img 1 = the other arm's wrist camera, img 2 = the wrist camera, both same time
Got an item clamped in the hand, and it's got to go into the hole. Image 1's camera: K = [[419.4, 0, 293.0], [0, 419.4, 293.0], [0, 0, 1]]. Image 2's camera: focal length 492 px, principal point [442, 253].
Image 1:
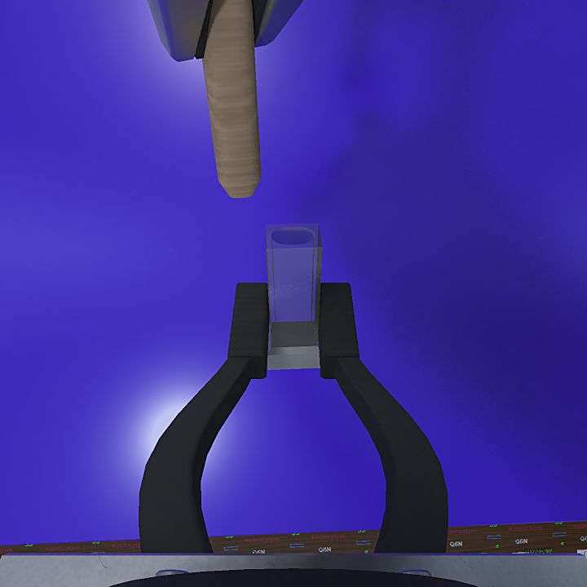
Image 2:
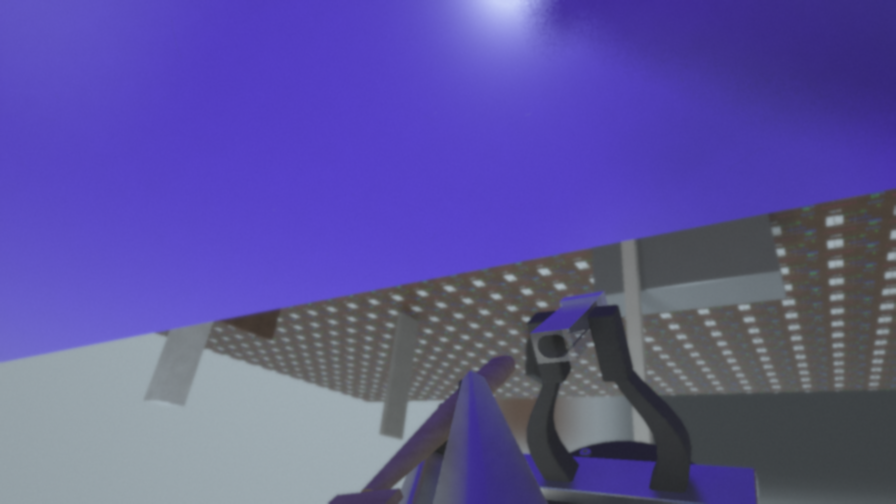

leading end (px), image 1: [241, 193]
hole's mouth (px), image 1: [293, 235]
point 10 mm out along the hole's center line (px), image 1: [292, 199]
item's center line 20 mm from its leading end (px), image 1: [232, 103]
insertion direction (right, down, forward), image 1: [0.00, 0.75, 0.66]
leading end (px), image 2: [506, 361]
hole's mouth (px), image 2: [552, 346]
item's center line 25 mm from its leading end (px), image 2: [472, 395]
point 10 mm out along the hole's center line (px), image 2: [542, 357]
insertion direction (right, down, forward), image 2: [0.51, -0.17, 0.84]
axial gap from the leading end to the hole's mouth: 12 mm
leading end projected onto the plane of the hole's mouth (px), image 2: [520, 349]
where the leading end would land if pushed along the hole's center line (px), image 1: [245, 236]
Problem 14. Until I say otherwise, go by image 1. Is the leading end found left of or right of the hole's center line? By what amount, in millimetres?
12 mm left
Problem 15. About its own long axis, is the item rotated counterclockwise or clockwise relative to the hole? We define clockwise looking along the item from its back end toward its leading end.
counterclockwise
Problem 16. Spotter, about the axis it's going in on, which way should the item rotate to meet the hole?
Clockwise
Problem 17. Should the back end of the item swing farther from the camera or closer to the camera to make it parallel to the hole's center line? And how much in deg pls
1° farther
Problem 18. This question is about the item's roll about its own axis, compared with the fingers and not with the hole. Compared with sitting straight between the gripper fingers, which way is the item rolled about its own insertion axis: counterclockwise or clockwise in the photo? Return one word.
clockwise
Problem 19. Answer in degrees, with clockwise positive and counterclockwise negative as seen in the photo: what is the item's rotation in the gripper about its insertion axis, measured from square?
+28°
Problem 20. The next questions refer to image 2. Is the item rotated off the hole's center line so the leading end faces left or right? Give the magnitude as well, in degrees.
1° left
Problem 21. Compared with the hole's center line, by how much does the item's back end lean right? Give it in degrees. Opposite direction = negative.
+1
